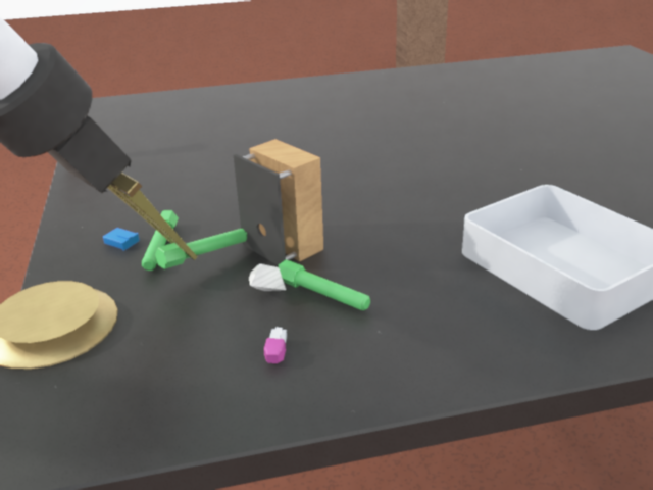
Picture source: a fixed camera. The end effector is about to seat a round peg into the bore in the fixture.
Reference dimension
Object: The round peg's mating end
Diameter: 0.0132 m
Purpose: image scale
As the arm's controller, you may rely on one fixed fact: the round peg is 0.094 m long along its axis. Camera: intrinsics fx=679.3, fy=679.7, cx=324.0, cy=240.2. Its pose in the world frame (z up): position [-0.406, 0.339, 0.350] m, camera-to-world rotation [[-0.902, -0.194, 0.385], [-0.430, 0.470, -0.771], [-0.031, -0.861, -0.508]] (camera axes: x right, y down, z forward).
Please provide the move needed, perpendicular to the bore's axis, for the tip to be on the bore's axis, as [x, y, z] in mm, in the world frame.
[-25.3, 10.2, 15.0]
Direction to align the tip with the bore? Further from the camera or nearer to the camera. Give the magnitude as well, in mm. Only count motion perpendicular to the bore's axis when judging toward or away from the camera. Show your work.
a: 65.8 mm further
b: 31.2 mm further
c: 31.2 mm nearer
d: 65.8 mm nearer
Tip at [244, 234], bore at [261, 230]
Gap along the axis ≈ 1.7 mm
Pushed straight in, it lands at [245, 234]
Its miss has a component of 15.9 px further from the camera
Scale that way ≈ 0.51 px/mm
Offset = 15.9 / 0.51 = 31.2 mm
Answer: c
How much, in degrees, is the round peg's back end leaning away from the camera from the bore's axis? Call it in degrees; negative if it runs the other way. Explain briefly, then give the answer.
If it were straight, the round peg would be seen about 61° from end-on
It's seen about 56° from end-on
Its back end leans 61 - 56 = 5° nearer to the camera, so its tip points further from the camera
Answer: -5
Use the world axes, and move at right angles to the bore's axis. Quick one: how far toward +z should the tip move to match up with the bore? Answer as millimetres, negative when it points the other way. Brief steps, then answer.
Move toward the bottom of the picture ≈ 3.1 mm, along [-0.52, 0.21, -0.82]
Move further from the camera ≈ -31.0 mm, along [0.76, -0.31, -0.57]
z: 3.1 × -0.82 + -31.0 × -0.57 = 15.1 mm
Answer: 15.1
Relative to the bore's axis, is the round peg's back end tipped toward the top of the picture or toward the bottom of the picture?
up
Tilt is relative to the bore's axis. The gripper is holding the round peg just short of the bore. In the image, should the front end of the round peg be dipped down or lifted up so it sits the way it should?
up
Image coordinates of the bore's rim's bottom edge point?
[264, 237]
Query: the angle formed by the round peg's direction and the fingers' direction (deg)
51
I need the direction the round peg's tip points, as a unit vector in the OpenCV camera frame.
[0.73, -0.23, 0.65]
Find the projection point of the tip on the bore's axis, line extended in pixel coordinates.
[259, 231]
